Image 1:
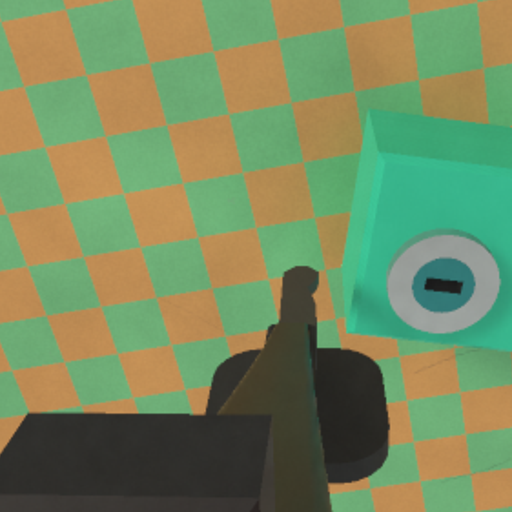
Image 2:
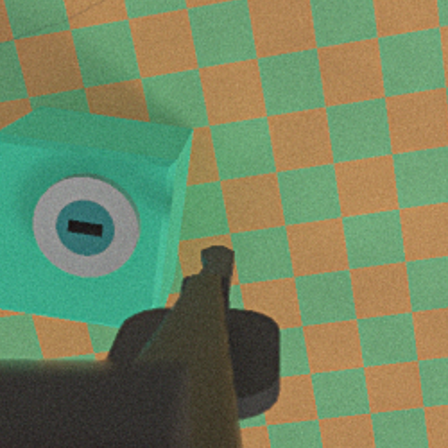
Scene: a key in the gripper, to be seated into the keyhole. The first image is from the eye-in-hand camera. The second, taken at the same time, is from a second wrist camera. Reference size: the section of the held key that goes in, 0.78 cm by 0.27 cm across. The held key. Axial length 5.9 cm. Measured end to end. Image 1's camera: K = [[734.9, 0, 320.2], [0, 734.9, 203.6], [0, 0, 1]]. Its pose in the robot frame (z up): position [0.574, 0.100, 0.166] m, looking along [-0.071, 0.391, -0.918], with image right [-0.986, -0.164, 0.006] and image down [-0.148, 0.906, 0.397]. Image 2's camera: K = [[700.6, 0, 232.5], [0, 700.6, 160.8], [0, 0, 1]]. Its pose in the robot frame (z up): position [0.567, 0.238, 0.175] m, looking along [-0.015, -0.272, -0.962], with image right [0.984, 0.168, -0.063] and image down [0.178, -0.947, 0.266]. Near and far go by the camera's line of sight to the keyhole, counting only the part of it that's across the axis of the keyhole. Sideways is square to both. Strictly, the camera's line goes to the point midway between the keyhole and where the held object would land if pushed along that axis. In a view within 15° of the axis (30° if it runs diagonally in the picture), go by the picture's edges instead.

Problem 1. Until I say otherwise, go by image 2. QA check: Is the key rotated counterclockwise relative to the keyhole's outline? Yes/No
Yes
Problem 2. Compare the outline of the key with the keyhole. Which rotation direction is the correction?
Clockwise
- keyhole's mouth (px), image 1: (443, 285)
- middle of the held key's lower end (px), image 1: (302, 271)
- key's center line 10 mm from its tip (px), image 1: (301, 295)
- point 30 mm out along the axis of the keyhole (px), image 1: (470, 368)
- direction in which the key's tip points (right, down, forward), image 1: [-0.01, -0.40, 0.92]
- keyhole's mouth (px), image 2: (85, 228)
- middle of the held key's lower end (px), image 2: (218, 251)
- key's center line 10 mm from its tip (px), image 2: (214, 269)
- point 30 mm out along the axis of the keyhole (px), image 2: (43, 285)
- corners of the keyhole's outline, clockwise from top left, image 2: (68, 219), (103, 224), (102, 237), (67, 231)
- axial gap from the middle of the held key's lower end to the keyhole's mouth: 1 mm
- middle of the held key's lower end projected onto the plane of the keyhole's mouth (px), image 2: (218, 249)
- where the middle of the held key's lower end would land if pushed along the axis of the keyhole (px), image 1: (302, 268)
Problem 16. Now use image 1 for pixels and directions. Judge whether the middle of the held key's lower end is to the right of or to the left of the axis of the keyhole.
left
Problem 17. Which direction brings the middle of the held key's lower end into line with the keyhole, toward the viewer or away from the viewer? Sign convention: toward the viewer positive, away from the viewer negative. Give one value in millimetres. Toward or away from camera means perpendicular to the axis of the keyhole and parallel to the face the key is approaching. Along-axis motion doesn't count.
-9
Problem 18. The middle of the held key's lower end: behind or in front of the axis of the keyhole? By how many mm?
9 mm in front
